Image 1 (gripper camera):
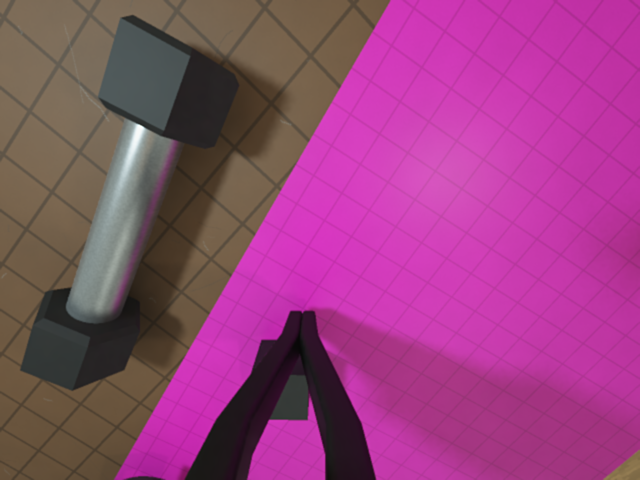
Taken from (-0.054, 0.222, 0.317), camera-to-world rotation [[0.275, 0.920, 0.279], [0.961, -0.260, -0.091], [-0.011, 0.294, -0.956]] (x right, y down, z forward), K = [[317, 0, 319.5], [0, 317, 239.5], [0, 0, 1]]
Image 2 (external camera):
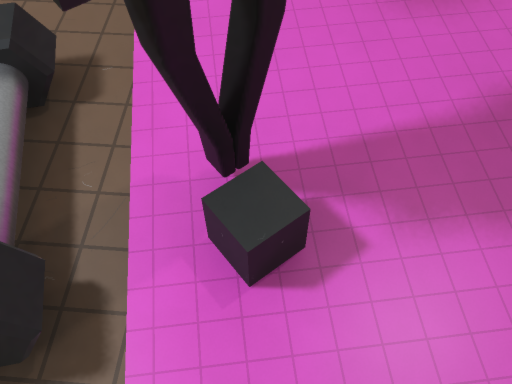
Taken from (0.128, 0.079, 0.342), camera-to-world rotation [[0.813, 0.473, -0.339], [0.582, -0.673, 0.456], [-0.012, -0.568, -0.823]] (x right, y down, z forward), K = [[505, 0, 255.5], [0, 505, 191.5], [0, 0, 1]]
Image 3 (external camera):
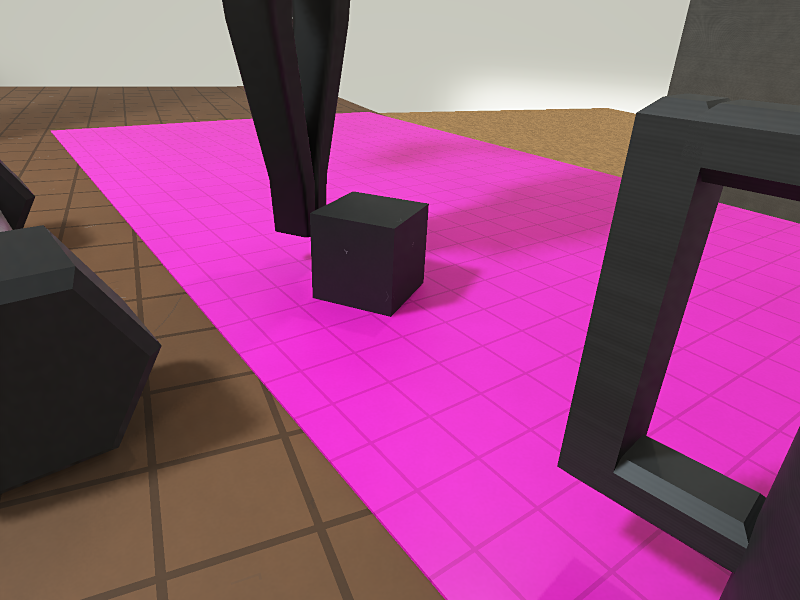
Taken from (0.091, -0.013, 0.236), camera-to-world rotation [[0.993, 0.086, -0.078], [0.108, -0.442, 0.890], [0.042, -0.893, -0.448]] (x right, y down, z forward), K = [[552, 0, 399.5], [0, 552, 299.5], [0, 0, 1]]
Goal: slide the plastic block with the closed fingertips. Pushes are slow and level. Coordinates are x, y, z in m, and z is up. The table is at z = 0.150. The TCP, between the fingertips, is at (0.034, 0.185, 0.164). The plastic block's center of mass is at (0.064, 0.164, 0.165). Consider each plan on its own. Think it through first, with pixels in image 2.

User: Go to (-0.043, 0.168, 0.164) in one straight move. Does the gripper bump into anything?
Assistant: Path of the gripper's tip: (227, 159) to (81, 110)
Height above the table: 0.014 m to 0.014 m
Nothing is in the way.
Answer: No

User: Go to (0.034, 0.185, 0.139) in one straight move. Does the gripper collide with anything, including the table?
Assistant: Path of the gripper's tip: (227, 159) to (230, 190)
Height above the table: 0.014 m to -0.011 m
After 0.014 m, a finger hits the table at (231, 161).
Answer: Yes.

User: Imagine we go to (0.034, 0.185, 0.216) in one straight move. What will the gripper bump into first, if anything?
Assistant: Path of the gripper's tip: (227, 159) to (218, 70)
Height above the table: 0.014 m to 0.066 m
Nothing is in the way.
Answer: Nothing

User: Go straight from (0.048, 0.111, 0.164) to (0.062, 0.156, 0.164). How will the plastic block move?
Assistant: Center of mass: (255, 224)
Path: (138, 303) to (239, 235)
The line of the push goes through the center of mass.
That leaves almost no lever to turn it.
Answer: It slides along with almost no turn.

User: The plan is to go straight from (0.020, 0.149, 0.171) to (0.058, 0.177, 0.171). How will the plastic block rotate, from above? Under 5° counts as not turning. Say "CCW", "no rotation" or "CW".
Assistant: Center of mass: (255, 224)
Path: (147, 188) to (262, 186)
Looking along the push, its line passes 0.014 m left of the center of mass.
Pushing on the left turns it clockwise.
Answer: CW
